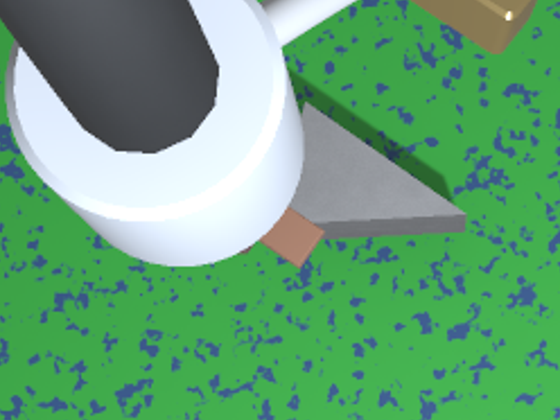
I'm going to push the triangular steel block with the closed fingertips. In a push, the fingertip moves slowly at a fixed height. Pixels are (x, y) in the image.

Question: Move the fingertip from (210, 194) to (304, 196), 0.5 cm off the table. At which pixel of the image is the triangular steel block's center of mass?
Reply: (348, 190)

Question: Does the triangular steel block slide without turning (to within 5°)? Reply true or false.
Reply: true
